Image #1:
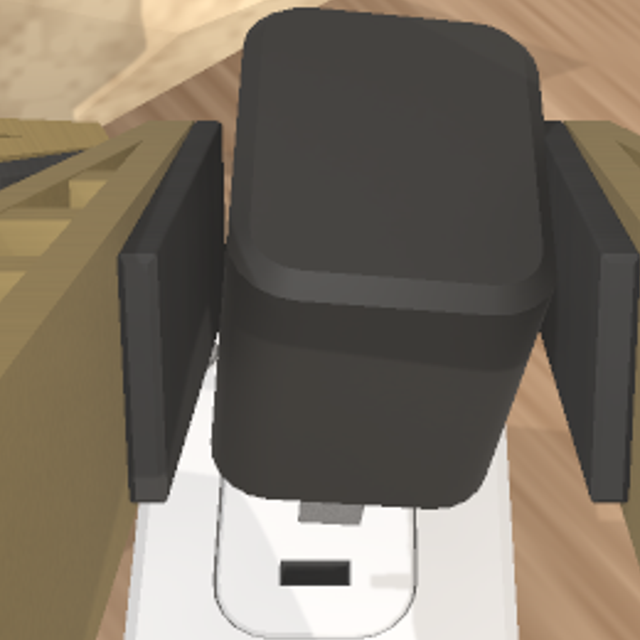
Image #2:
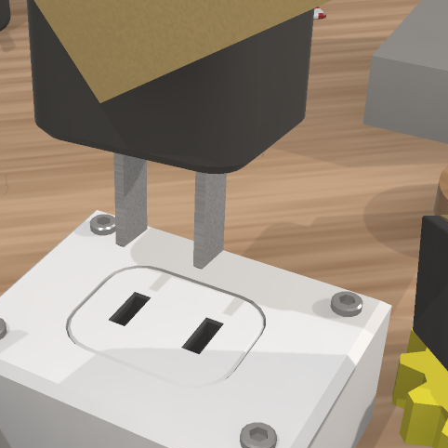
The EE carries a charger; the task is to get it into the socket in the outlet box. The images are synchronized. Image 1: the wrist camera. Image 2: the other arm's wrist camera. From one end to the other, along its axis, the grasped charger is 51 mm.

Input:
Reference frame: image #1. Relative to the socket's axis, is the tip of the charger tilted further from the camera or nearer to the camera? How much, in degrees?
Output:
nearer, 2°
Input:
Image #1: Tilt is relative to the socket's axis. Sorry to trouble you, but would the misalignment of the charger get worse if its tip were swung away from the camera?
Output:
No
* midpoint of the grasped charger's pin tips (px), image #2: [169, 249]
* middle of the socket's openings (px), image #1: [316, 519]
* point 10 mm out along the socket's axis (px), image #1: [313, 477]
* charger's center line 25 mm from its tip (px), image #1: [358, 326]
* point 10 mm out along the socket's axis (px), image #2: [164, 269]
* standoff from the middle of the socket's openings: 12.3 mm
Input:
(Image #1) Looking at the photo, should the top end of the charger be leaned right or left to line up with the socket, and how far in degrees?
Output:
Left, 8°
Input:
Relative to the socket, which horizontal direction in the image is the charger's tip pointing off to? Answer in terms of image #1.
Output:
Left
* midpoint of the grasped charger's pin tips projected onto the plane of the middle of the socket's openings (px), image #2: [170, 314]
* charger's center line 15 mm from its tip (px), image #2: [170, 152]
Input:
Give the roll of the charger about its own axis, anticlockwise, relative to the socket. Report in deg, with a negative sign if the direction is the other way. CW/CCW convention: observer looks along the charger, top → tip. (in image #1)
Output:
0
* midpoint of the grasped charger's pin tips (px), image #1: [329, 465]
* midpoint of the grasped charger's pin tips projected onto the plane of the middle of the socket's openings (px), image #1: [332, 517]
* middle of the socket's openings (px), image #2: [165, 321]
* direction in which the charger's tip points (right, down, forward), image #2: [0.01, 0.86, 0.50]
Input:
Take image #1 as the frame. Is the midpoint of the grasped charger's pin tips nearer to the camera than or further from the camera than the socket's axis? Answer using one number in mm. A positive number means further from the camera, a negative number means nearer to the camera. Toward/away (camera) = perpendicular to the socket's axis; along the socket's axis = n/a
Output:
0.1
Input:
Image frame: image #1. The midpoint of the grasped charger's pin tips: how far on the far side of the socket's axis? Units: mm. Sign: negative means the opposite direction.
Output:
0.1
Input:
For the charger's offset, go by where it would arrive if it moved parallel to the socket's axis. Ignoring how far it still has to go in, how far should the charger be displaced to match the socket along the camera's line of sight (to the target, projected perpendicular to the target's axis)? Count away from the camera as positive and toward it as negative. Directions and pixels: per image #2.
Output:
-1.7 mm
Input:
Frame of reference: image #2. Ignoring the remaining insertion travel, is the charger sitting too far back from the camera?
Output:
Yes.
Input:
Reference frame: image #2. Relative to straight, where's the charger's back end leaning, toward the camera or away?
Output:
It's leaning away from the camera.
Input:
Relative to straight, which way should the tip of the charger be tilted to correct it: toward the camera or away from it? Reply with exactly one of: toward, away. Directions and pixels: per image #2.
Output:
away
